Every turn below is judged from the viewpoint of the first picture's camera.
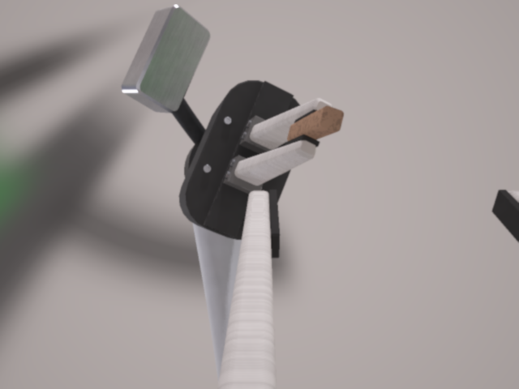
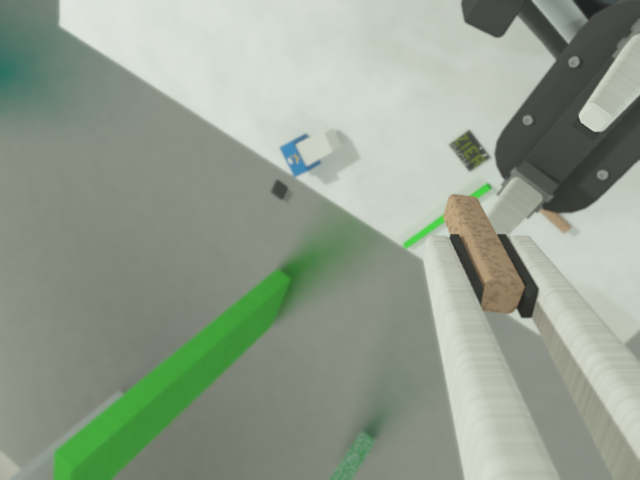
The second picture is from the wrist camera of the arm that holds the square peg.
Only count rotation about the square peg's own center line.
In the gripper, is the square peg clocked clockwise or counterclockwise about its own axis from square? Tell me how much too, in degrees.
8 degrees counterclockwise
